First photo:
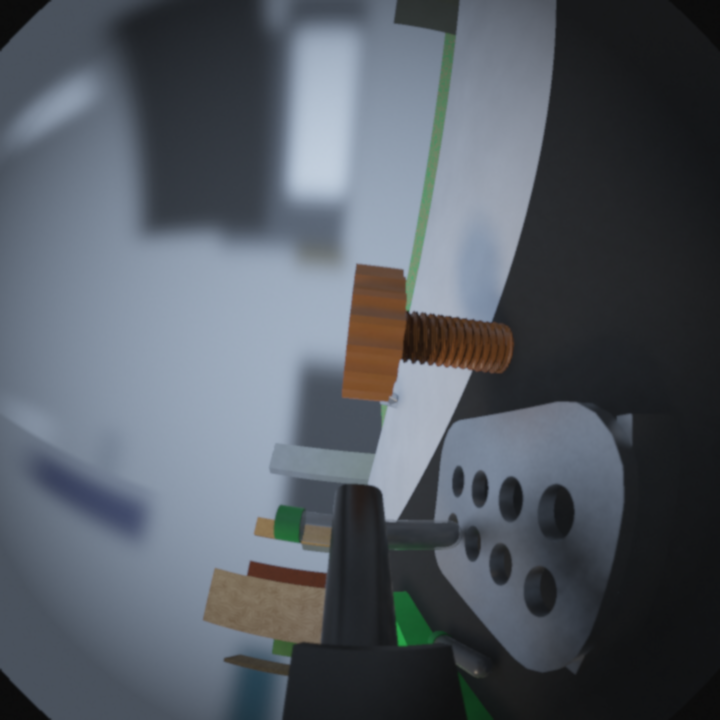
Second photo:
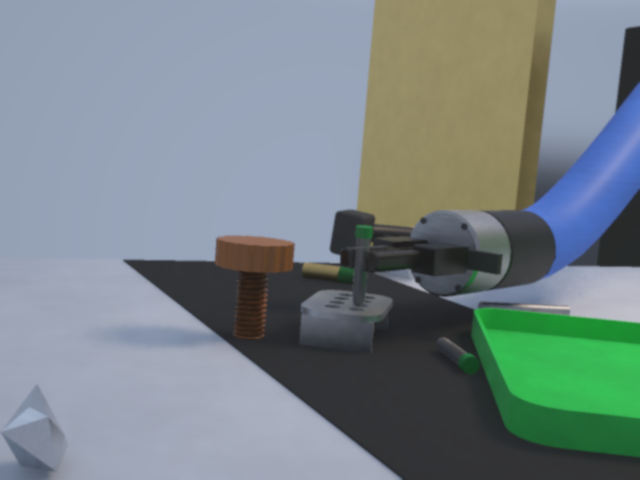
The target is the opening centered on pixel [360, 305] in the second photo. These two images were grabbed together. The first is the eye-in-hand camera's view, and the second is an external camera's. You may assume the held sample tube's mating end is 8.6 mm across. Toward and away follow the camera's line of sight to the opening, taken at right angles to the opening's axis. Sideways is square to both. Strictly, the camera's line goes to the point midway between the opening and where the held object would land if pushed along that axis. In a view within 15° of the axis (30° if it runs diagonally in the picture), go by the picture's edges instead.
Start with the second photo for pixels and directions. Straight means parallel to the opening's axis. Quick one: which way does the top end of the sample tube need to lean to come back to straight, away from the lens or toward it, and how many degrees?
Away from the lens, 3.0°
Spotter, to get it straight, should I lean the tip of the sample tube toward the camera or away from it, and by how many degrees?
Toward the camera, 3.0°
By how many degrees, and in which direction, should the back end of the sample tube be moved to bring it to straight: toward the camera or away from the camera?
3.0°, away from the camera
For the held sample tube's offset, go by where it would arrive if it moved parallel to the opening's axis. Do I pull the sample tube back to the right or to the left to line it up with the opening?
right
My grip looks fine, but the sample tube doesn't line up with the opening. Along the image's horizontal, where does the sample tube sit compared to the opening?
To the left of it.
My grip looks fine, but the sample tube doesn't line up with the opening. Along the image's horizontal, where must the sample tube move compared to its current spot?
To the right of it.
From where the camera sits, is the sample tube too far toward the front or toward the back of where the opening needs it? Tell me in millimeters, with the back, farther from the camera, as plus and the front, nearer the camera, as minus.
-7.4 mm
